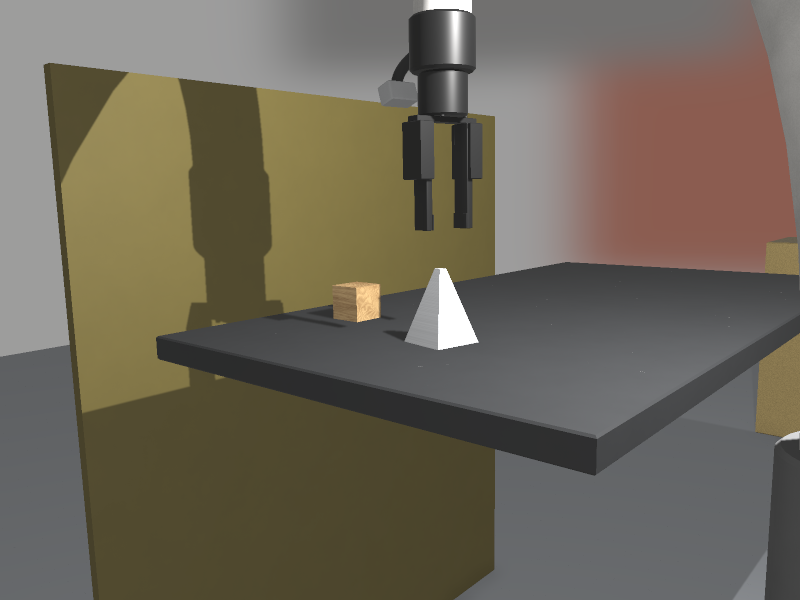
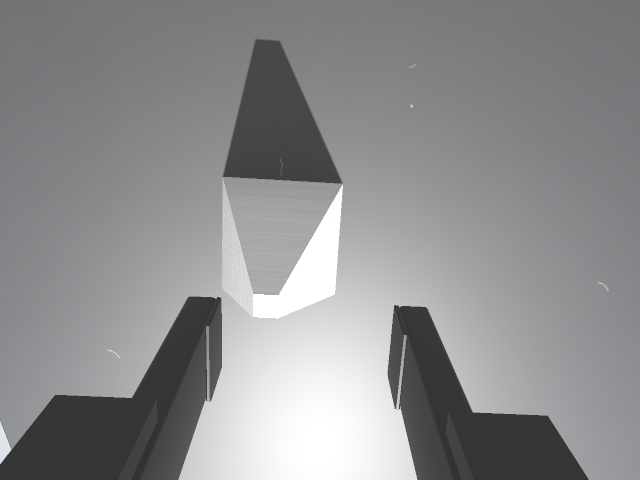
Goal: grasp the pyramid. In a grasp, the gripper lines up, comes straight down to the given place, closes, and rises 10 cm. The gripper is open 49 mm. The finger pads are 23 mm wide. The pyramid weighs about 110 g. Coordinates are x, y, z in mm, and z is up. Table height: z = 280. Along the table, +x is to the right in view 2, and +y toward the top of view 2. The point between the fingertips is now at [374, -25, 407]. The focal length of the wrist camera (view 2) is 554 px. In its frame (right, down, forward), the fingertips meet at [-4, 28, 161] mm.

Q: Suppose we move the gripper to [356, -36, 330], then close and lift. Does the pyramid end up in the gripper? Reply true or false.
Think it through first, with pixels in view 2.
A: Open fingertips: [212, 272] and [327, 277]
Their height above the table: 50 mm
Way in: clear.
The fingers overlap it by 34 mm from their tips.
Width at the pads: 28 mm
Once gripped, the pads press on it about 15° from head-on.
Weight: about 110 g
Center of mass: [277, 253], 1 mm horizontally from the middle of where it's gripped
The pads can hold that.
Answer: true
